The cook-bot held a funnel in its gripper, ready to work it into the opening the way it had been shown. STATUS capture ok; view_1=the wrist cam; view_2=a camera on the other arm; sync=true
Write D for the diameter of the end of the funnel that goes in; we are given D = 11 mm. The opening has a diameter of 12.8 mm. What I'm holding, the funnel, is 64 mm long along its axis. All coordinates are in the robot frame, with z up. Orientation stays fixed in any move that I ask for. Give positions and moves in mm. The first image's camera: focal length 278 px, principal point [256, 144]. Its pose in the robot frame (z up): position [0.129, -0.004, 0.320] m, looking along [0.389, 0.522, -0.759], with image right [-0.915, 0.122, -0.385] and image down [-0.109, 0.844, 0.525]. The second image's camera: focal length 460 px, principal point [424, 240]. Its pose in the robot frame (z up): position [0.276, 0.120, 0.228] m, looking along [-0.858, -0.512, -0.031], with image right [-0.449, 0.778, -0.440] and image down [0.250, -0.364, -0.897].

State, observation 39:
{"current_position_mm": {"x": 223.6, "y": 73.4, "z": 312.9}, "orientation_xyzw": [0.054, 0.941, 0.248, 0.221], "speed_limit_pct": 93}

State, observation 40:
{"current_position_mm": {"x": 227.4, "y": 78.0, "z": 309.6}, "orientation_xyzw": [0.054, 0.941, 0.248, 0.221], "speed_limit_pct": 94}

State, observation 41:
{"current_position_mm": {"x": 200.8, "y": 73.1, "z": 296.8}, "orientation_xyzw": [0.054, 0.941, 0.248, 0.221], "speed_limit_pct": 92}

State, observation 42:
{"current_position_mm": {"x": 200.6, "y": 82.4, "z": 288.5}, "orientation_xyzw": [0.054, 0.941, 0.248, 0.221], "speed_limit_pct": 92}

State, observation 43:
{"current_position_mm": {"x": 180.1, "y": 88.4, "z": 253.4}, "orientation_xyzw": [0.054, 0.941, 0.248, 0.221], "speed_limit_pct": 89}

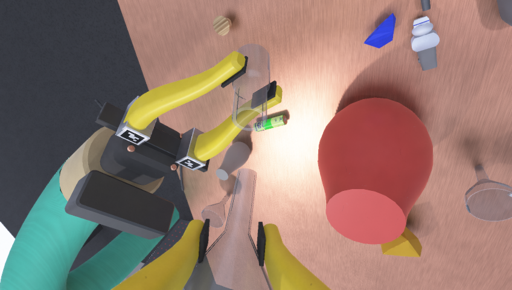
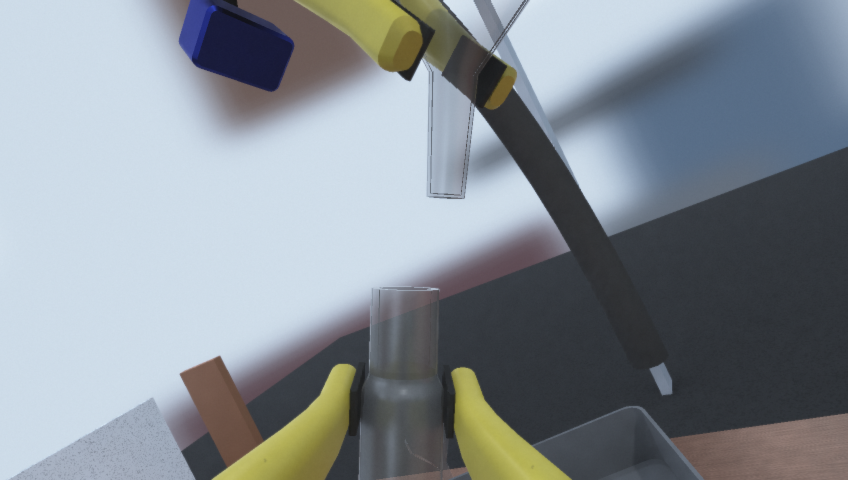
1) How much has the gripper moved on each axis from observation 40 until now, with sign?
{"x": -47.3, "y": 10.4, "z": -56.2}
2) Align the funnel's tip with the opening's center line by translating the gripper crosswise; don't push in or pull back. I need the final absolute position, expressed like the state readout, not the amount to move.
{"x": 176.7, "y": 76.8, "z": 256.9}
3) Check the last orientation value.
[0.054, 0.941, 0.248, 0.221]
